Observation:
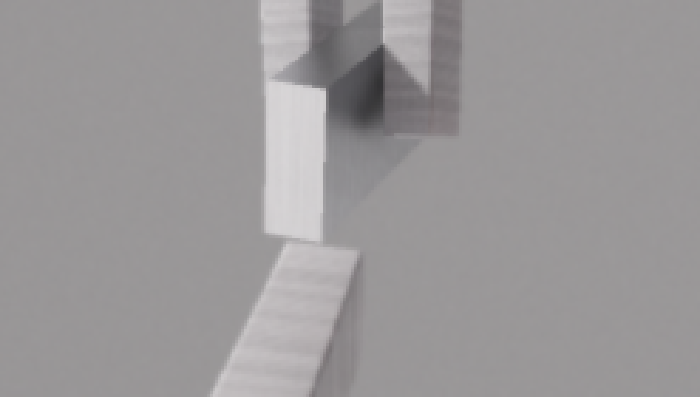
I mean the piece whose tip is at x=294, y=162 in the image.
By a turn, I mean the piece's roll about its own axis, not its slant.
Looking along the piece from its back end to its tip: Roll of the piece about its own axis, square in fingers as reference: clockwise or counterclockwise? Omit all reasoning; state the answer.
Counterclockwise
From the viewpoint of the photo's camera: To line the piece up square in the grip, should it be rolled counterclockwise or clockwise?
Counterclockwise
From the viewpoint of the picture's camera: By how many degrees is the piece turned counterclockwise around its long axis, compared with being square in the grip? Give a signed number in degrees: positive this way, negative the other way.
-12
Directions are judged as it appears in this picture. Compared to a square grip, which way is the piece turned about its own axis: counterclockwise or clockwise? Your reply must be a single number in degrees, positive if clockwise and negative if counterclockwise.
12
